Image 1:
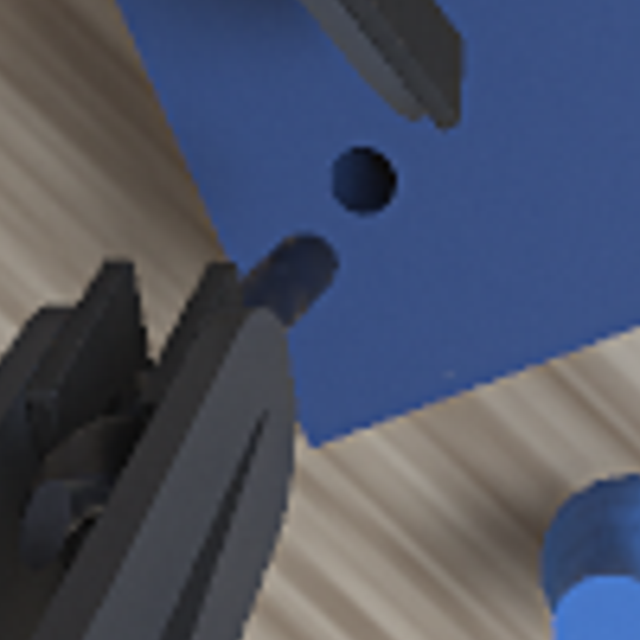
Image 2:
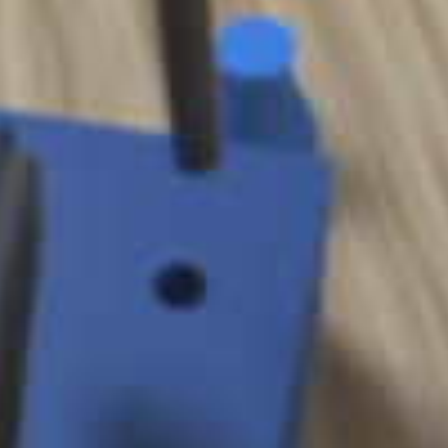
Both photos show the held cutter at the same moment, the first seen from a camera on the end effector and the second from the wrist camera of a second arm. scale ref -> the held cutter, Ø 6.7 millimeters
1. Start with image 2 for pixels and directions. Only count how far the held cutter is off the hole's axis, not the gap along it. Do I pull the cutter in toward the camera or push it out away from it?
Pull it in toward the camera, 3.6 mm.

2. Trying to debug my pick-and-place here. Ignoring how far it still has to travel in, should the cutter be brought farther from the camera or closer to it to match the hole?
Closer

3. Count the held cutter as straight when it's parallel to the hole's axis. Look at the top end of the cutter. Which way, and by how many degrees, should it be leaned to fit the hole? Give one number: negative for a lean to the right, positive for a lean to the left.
-2.2°

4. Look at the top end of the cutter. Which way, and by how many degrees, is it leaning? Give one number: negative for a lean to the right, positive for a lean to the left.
+2.2°

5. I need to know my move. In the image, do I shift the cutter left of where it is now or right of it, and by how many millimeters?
Left of it, 3.1 mm
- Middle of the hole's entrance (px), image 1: (361, 181)
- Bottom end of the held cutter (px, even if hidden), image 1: (306, 262)
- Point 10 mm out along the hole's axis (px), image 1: (341, 195)
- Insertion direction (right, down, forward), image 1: [-0.01, -0.17, 0.99]
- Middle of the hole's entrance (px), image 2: (180, 286)
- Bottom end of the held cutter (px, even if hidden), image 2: (197, 160)
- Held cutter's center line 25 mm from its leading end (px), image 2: (185, 27)
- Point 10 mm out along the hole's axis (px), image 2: (178, 245)
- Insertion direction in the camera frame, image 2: [0.02, 0.66, 0.75]
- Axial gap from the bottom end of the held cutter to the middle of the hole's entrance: 24.3 mm
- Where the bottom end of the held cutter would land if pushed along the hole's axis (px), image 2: (201, 264)
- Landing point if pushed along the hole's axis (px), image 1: (359, 221)

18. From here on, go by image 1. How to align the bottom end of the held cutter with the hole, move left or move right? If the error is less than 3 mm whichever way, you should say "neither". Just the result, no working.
neither
